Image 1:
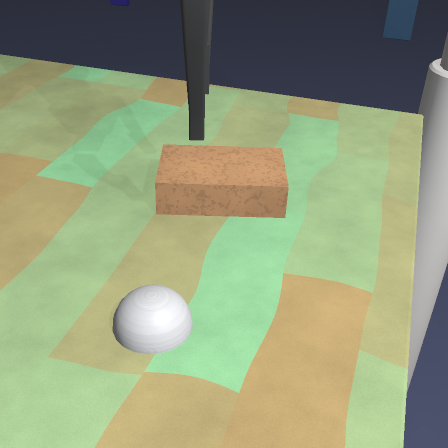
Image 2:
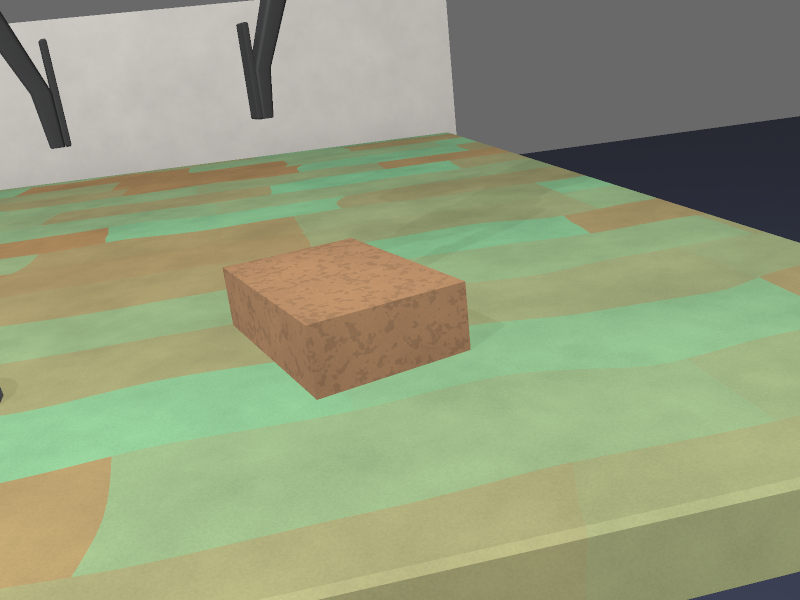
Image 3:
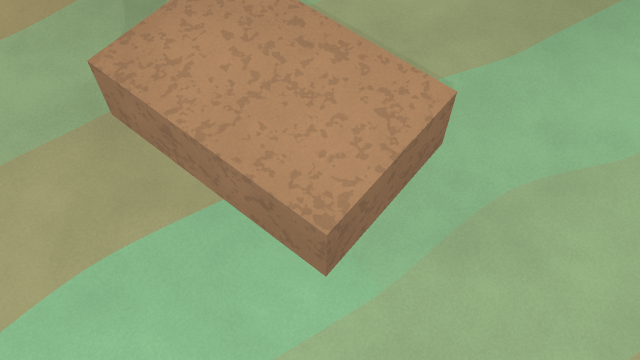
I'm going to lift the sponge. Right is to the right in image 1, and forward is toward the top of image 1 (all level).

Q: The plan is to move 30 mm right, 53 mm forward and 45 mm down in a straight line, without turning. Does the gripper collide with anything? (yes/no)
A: no
